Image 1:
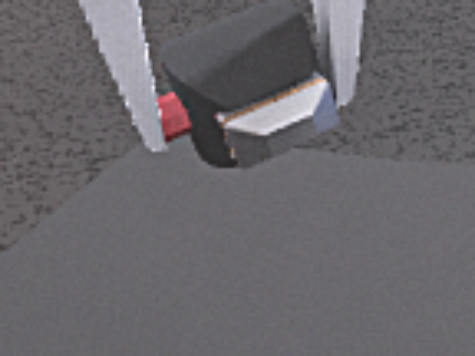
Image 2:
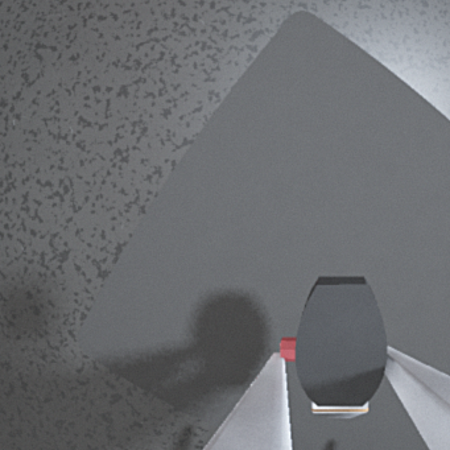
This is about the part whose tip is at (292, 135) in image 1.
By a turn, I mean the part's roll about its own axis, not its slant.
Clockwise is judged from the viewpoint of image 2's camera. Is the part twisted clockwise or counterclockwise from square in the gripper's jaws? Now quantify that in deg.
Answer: 10° clockwise
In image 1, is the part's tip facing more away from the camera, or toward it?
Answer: Toward
